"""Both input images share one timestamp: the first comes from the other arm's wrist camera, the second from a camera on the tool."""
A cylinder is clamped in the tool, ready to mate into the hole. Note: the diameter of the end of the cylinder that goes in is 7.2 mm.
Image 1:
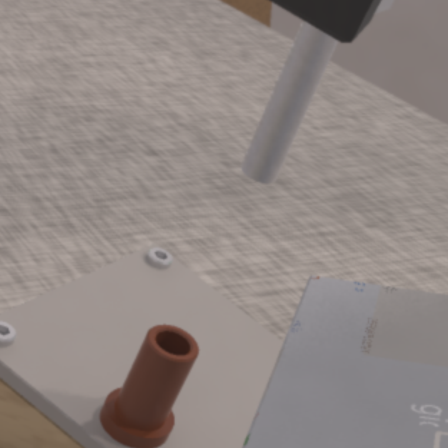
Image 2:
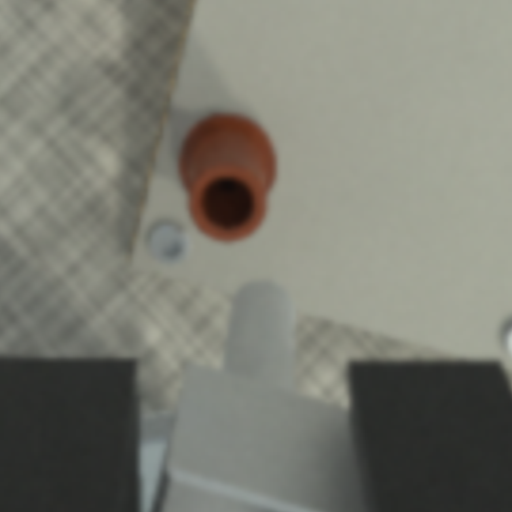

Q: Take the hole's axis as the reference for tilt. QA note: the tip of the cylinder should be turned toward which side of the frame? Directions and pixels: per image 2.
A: Left
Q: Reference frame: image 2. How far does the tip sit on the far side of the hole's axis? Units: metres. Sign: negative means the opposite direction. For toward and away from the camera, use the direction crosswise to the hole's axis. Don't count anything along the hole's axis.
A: 0.0001
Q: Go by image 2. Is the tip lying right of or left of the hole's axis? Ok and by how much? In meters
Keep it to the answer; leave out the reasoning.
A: Right, 0.0040 m
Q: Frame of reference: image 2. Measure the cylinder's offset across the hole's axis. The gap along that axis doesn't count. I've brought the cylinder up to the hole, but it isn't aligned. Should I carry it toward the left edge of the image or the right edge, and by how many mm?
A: The left edge, 4.0 mm
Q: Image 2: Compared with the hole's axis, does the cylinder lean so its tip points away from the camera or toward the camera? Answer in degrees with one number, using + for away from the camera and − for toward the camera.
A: 1
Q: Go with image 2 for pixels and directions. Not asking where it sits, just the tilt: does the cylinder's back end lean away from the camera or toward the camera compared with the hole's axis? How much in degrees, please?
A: Toward, 1°
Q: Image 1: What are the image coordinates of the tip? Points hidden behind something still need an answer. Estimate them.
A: x=258, y=171
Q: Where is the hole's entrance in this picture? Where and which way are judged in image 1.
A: x=173, y=341
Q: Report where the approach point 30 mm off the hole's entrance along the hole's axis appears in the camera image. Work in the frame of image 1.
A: x=228, y=227
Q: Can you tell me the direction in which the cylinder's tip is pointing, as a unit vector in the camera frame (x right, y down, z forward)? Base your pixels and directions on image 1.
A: [-0.42, 0.74, 0.53]
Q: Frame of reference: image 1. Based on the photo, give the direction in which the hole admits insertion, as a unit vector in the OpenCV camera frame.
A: [-0.45, 0.75, 0.49]
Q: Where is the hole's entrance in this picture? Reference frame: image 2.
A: x=227, y=203
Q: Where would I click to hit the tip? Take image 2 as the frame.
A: x=262, y=311
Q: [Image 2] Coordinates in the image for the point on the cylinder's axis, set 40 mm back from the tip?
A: x=250, y=470
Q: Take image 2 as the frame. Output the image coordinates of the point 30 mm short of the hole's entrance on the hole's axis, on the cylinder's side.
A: x=227, y=275
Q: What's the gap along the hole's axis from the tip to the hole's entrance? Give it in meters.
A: 0.0416 m
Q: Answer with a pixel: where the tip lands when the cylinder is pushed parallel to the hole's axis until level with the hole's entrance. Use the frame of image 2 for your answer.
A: x=255, y=204
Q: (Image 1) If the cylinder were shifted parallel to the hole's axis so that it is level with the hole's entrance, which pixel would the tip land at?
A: x=181, y=332
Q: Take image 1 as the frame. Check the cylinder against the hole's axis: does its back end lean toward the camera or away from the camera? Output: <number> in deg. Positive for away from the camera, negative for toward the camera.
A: -3
